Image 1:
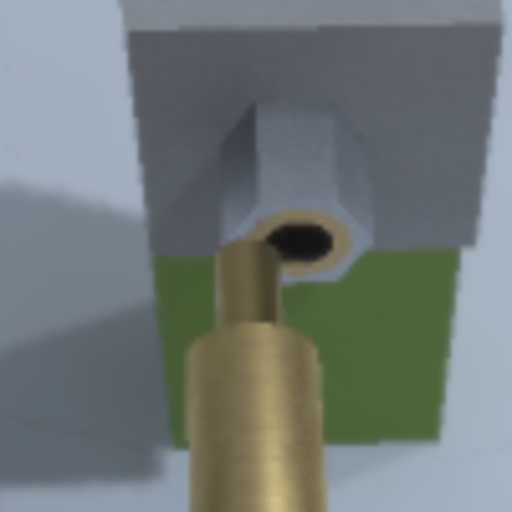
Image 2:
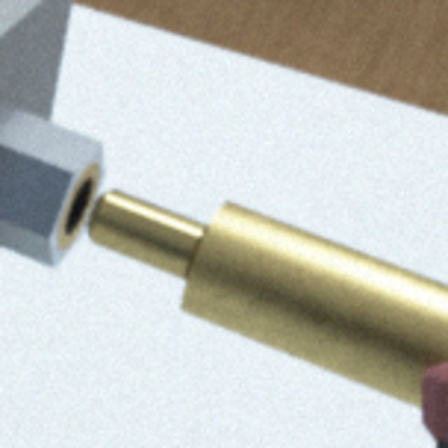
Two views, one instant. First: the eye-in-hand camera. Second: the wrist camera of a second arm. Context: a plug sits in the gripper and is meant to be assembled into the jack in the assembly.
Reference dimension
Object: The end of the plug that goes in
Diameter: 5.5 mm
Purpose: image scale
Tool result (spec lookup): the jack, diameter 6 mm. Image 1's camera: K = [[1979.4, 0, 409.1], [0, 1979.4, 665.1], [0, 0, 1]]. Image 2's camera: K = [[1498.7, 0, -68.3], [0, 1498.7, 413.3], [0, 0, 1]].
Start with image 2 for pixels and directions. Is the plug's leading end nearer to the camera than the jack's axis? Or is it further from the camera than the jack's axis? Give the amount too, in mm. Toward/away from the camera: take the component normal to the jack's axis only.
5.6 mm nearer
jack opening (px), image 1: (298,243)
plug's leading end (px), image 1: (246,251)
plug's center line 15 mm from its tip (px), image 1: (254,402)
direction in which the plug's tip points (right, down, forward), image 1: [-0.07, -0.90, 0.42]
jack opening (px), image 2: (78,206)
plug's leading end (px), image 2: (95,213)
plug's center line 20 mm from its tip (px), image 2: (299,293)
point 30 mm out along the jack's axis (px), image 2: (375,325)
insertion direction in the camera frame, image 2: [-0.87, -0.40, 0.29]
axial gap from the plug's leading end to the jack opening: 3.2 mm
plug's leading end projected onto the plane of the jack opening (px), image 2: (64,200)
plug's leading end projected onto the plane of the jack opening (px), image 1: (245,220)
